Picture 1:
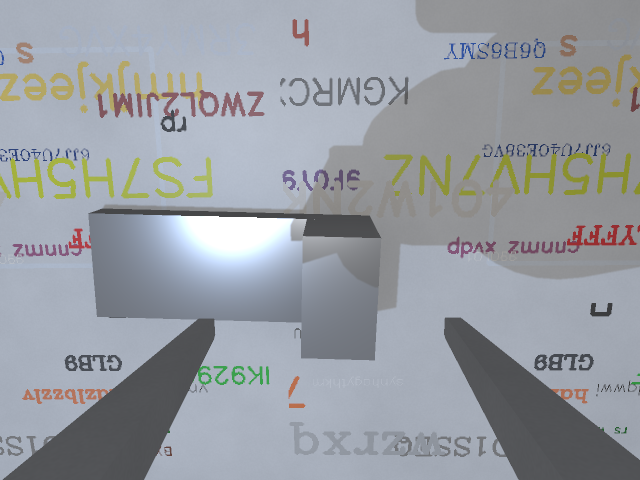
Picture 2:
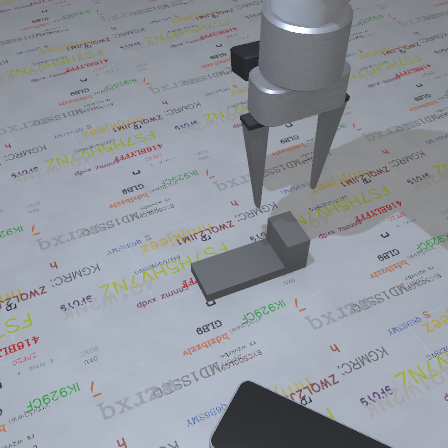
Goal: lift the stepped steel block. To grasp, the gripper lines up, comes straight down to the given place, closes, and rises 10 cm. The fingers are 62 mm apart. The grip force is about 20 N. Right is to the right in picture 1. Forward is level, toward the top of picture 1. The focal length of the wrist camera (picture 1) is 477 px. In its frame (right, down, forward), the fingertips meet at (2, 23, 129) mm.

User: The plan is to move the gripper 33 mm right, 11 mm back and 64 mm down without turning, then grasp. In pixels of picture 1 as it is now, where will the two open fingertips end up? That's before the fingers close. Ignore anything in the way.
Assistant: (334, 290) and (487, 289)

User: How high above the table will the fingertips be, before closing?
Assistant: 25 mm

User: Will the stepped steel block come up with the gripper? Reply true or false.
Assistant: false
